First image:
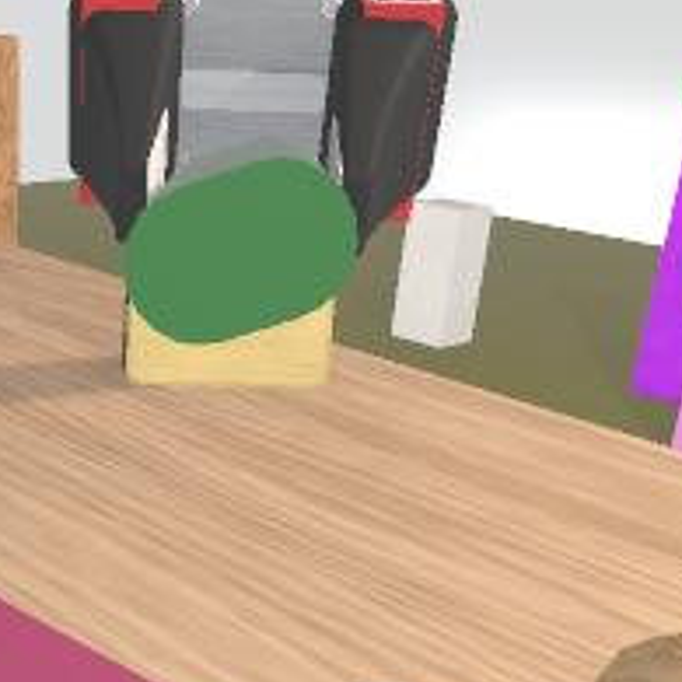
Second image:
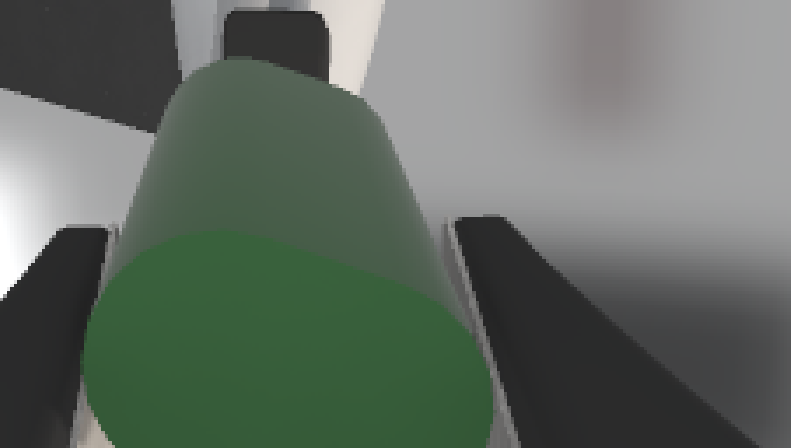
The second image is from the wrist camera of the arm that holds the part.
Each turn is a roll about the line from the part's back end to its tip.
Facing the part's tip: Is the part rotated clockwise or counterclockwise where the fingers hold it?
Counterclockwise
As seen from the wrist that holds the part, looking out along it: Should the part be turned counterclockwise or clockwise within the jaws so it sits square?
Counterclockwise
